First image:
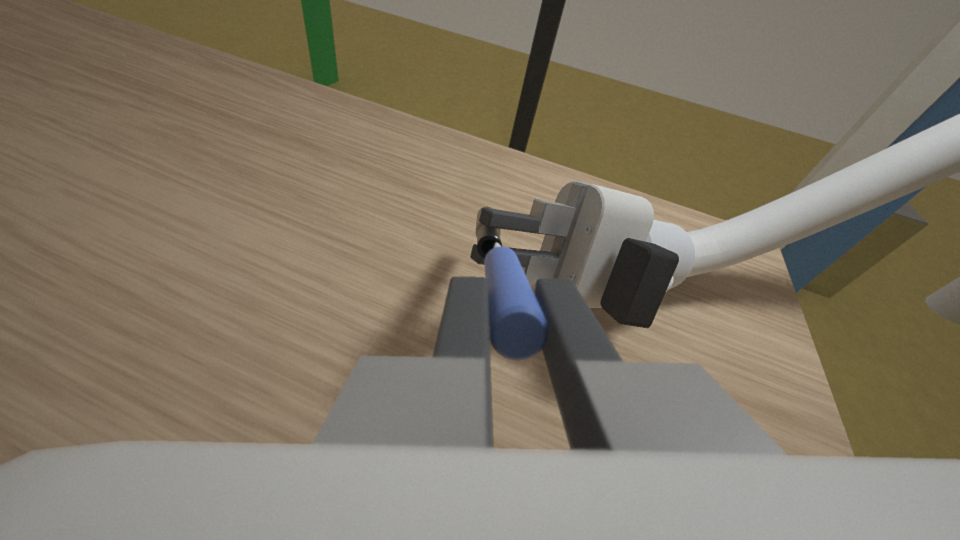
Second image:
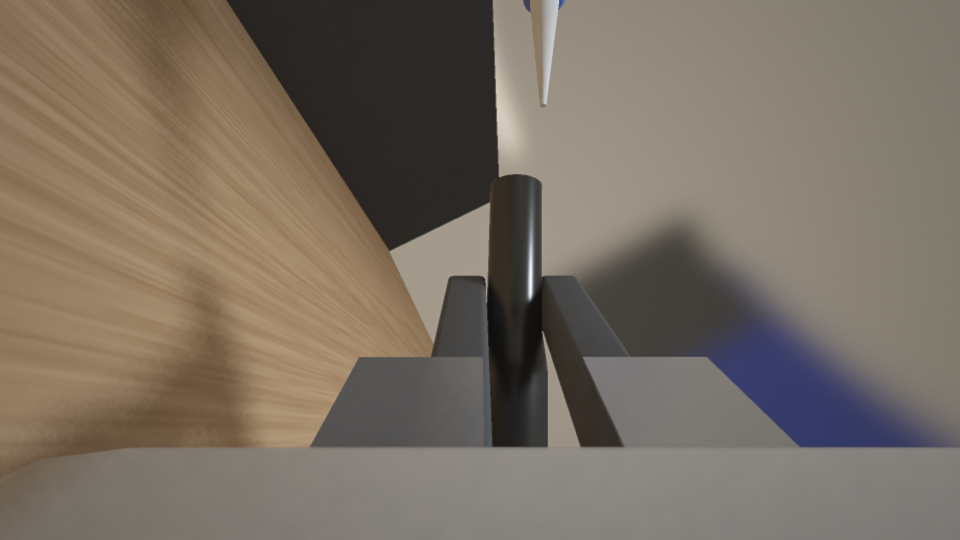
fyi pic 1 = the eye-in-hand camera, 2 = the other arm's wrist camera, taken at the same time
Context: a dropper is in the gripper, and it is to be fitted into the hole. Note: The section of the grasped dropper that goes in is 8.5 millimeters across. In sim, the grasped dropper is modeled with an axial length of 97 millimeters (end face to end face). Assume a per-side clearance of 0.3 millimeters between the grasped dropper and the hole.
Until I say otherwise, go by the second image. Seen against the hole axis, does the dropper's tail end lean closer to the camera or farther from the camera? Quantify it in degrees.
0 degrees
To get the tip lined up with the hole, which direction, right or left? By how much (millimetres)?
7.0 mm left
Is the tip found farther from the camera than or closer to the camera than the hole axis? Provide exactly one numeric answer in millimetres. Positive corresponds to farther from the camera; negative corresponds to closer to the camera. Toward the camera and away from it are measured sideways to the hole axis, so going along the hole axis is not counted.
-0.3
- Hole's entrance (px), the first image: (489, 247)
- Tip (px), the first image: (496, 244)
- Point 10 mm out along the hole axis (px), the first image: (489, 251)
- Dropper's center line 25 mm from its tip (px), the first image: (499, 256)
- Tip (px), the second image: (543, 105)
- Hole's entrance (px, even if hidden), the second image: (516, 184)
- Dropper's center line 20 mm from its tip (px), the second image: (543, 42)
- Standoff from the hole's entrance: 23.0 mm
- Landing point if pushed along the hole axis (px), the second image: (542, 183)
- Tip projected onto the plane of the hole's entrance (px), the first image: (495, 235)
